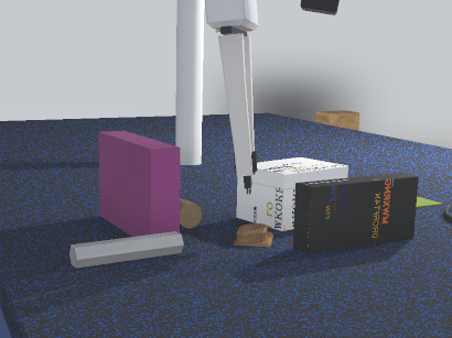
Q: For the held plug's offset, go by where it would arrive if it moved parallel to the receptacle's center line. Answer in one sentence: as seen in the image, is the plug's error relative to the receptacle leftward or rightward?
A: Its error is rightward.
